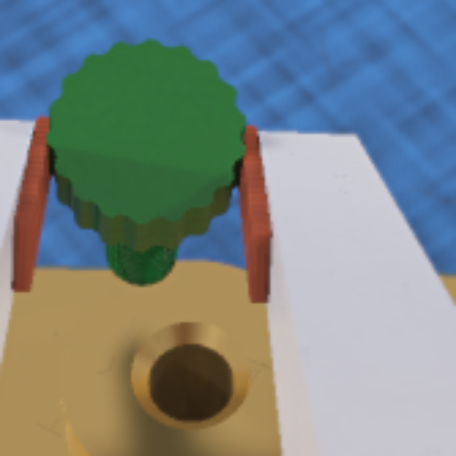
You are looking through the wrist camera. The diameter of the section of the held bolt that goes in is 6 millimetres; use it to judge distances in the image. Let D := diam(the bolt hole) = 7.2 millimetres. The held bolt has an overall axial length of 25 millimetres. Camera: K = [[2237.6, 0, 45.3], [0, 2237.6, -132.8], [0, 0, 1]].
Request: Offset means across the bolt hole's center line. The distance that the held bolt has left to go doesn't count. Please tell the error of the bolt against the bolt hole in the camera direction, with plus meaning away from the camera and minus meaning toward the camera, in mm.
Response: +6.4 mm

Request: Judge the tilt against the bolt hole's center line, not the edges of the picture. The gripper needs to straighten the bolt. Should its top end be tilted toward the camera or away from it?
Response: away

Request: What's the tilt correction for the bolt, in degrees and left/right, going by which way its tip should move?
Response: 2.6° right

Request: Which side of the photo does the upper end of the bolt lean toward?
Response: The right.

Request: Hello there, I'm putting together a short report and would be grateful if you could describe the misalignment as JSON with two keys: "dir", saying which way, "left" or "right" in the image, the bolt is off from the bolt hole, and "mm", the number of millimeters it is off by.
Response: {"dir": "left", "mm": 3.4}

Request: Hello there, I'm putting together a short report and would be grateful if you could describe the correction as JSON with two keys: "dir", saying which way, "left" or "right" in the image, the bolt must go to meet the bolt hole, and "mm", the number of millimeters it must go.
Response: {"dir": "right", "mm": 3.4}

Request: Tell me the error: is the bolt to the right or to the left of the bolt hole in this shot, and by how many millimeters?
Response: To the left, 3.4 millimeters
